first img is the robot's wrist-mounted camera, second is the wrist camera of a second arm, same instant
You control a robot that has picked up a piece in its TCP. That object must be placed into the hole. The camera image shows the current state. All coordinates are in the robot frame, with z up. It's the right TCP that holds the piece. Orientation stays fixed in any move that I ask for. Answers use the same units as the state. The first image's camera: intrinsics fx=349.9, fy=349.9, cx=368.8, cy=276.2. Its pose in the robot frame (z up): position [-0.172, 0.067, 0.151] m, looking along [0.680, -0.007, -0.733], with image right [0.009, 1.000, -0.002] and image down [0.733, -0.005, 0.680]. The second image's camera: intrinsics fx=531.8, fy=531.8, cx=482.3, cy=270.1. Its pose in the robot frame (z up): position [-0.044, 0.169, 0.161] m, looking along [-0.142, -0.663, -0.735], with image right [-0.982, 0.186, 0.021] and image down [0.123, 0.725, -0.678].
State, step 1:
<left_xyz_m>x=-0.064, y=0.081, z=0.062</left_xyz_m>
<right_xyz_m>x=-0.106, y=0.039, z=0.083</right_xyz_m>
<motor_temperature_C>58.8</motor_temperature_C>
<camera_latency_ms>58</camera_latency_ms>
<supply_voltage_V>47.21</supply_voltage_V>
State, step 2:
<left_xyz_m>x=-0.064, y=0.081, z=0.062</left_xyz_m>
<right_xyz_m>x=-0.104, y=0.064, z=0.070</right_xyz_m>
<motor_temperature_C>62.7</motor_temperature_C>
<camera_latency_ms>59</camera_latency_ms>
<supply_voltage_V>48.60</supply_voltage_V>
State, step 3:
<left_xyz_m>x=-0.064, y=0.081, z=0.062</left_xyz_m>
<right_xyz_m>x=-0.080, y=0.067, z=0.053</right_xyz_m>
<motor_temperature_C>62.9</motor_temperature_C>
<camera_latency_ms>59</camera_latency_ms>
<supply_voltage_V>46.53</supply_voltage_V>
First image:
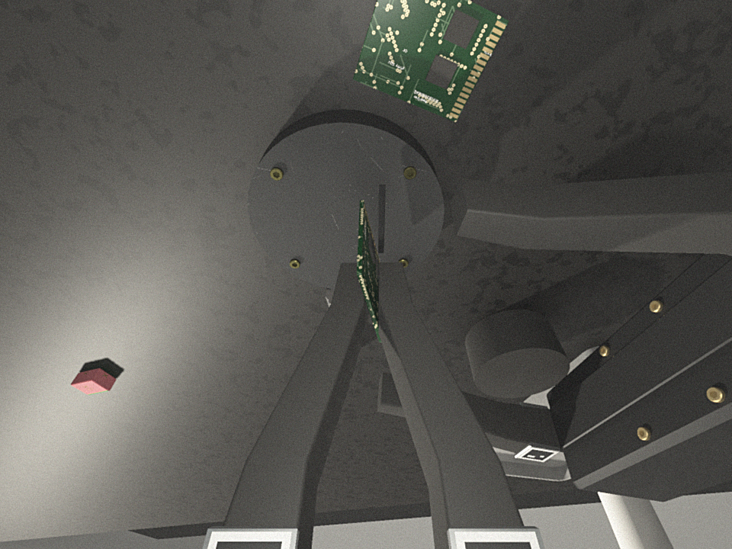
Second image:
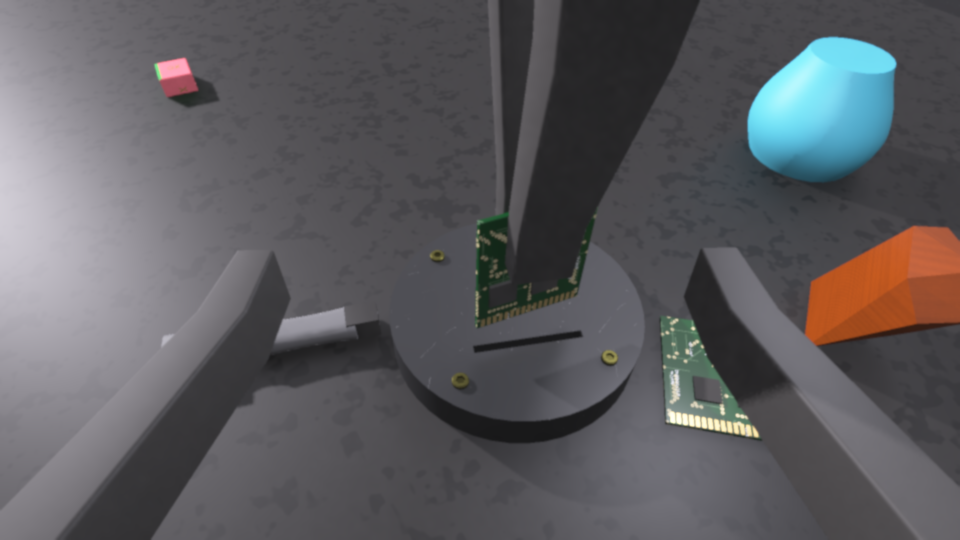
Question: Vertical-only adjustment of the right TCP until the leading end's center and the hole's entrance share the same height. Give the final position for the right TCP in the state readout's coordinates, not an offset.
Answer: x=-0.080, y=0.067, z=0.043

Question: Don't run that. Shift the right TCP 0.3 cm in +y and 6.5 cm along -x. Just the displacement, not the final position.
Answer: x=-0.065, y=0.003, z=0.000

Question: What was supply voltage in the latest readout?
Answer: 46.53 V
